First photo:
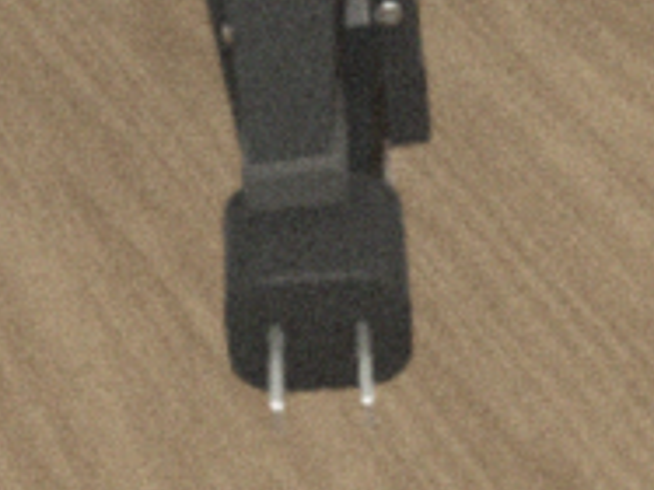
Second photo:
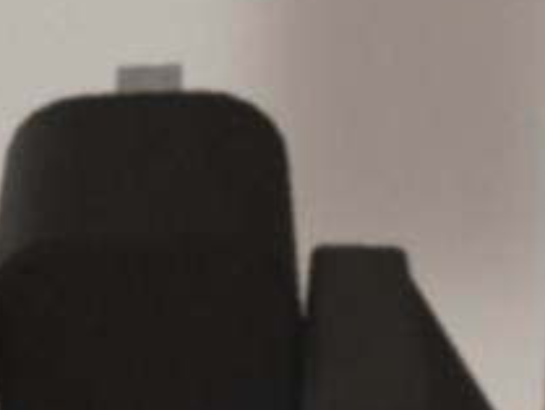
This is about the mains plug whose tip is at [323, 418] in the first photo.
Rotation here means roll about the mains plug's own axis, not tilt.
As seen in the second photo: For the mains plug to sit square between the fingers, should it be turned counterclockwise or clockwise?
Clockwise
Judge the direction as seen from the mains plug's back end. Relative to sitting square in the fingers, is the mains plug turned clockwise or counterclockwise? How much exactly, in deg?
5° counterclockwise
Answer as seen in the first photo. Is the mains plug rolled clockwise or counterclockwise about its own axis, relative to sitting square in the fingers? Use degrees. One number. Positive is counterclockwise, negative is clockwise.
-5
